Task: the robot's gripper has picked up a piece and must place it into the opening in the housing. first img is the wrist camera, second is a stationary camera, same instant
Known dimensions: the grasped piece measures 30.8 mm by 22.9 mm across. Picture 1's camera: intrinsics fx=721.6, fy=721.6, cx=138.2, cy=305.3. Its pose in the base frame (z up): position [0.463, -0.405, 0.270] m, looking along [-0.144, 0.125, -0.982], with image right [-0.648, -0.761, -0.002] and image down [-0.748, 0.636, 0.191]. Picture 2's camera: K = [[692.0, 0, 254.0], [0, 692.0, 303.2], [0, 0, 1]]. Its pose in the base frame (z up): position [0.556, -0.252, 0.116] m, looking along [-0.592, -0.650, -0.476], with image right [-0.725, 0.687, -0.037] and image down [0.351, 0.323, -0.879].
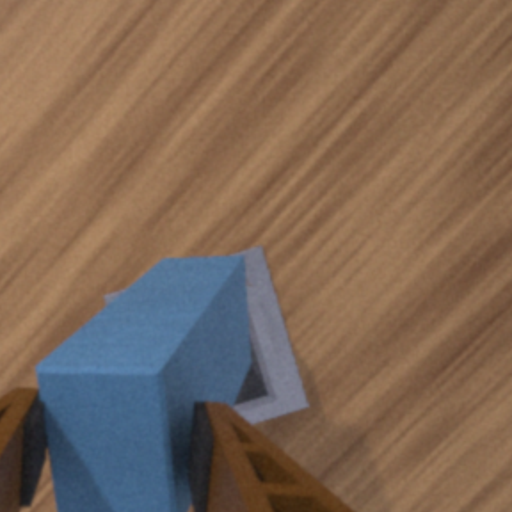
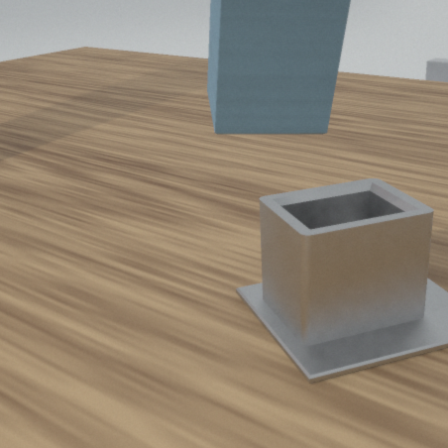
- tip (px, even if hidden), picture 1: [207, 309]
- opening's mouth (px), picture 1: [219, 363]
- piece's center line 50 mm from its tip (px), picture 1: [160, 375]
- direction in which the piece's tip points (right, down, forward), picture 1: [0.29, -0.28, 0.91]
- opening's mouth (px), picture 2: [343, 204]
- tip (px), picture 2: [265, 113]
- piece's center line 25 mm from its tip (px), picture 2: [274, 26]
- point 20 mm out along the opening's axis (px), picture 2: [345, 140]
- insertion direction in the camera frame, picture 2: [0.04, 0.88, 0.48]
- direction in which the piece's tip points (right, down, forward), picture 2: [-0.08, 0.70, 0.71]
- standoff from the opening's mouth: 30.8 mm
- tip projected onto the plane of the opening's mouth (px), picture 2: [268, 216]
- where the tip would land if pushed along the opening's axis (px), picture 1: [199, 290]
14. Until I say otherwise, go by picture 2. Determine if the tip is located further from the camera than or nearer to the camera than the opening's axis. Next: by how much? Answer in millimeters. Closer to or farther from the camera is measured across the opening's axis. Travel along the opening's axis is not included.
nearer, 10.0 mm
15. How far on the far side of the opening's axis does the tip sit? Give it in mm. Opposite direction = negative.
-10.0
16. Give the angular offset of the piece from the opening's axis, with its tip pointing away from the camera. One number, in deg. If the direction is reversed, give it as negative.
16
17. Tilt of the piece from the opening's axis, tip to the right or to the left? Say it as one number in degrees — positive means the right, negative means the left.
-8
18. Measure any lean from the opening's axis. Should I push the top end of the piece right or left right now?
Left
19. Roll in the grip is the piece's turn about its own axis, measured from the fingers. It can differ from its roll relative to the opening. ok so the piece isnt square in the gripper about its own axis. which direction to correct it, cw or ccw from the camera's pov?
cw
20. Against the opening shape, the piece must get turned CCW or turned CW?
CCW
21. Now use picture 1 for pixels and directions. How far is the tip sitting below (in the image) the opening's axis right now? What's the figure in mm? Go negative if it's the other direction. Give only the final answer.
-24.2
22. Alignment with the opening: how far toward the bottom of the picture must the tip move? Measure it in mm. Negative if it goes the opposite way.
24.2
